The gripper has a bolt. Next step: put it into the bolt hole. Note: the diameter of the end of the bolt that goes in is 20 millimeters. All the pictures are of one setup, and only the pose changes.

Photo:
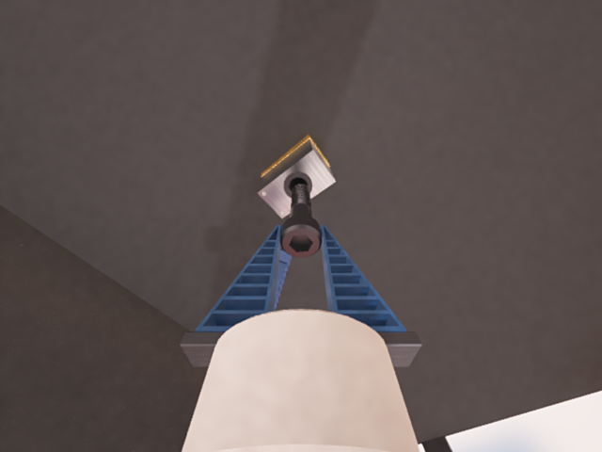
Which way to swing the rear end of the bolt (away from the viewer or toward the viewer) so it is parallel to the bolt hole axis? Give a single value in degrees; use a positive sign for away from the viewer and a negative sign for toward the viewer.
0
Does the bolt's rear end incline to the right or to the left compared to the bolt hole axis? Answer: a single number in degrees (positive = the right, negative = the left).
-2
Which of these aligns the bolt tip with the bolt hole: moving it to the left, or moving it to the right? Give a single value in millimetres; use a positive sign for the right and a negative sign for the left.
-2.7
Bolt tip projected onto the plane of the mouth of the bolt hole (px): [300, 185]
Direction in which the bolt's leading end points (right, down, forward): [0.00, -0.56, 0.83]

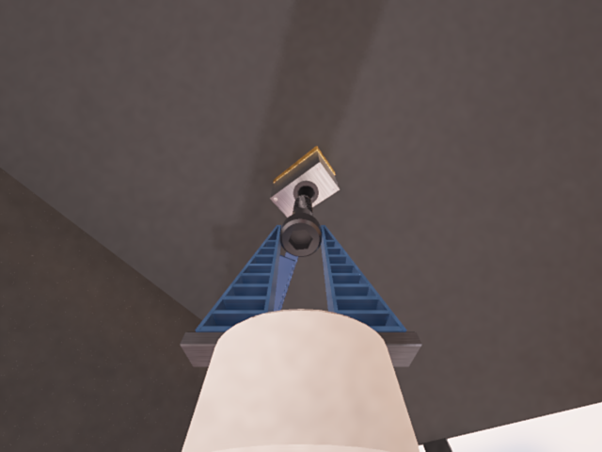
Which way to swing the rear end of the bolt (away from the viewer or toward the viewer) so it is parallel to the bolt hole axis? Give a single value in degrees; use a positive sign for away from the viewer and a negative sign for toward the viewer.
11
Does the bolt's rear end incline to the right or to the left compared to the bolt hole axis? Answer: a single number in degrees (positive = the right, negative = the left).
-1
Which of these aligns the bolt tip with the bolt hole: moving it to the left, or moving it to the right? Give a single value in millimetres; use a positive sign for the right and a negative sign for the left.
3.5
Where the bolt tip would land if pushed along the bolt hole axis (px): [303, 187]
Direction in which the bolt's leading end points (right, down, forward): [0.03, -0.40, 0.92]

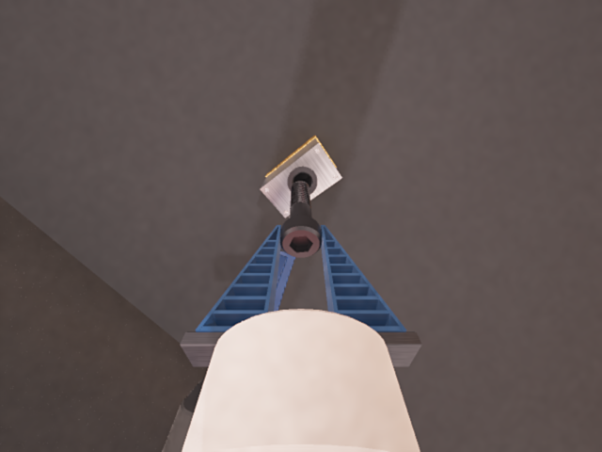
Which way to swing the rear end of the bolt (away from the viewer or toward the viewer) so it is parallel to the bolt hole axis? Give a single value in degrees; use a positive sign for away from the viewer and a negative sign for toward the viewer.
-9
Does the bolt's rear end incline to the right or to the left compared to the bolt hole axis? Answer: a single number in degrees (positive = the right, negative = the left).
0
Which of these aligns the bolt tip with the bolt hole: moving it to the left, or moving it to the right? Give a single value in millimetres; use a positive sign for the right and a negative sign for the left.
2.3
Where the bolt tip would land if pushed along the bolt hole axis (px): [300, 186]
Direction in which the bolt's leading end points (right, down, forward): [-0.01, -0.60, 0.80]

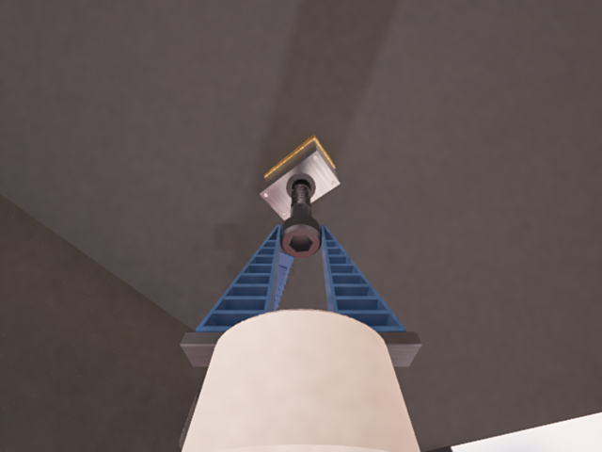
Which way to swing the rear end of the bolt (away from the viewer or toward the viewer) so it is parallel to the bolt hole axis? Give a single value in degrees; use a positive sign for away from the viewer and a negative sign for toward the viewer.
0
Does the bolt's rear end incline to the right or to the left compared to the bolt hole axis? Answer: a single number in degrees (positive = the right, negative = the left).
0
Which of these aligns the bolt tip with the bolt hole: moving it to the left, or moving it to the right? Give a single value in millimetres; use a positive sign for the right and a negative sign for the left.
0.0
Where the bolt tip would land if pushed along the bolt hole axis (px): [300, 188]
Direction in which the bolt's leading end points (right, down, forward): [0.00, -0.56, 0.83]

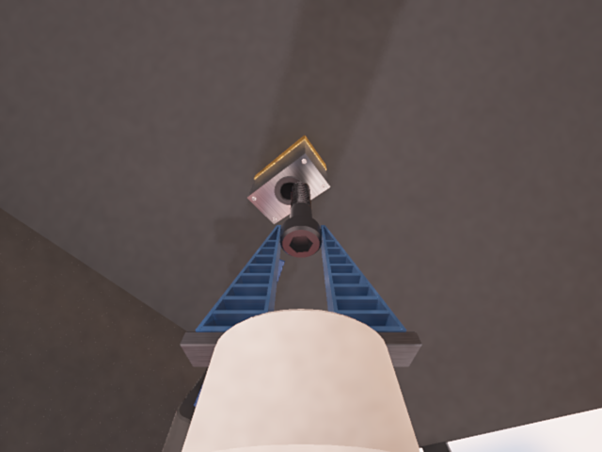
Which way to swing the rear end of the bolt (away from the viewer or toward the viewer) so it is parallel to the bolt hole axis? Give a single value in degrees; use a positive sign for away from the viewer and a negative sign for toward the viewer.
-1
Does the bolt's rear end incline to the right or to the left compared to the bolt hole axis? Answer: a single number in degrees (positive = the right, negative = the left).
0
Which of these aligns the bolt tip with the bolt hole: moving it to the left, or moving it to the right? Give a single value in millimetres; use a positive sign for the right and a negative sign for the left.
-11.8
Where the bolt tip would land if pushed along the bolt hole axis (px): [301, 189]
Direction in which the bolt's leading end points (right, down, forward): [0.00, -0.60, 0.80]
